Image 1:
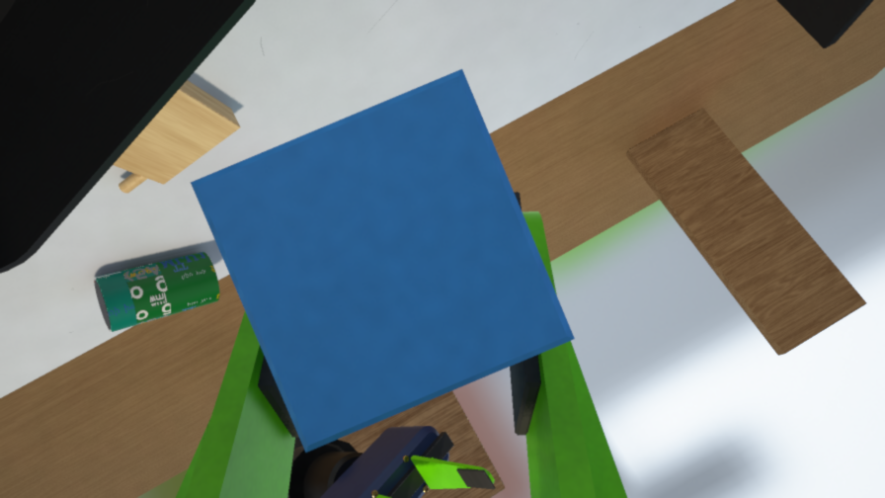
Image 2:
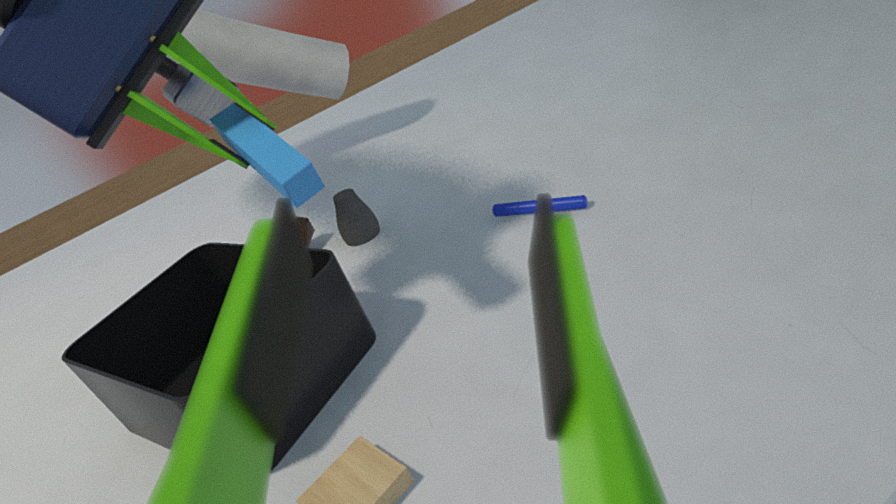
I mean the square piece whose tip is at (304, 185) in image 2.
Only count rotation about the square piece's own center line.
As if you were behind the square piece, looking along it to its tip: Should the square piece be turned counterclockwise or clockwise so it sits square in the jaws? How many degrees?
22° clockwise
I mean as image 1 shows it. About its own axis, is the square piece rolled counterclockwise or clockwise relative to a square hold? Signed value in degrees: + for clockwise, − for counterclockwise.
-22
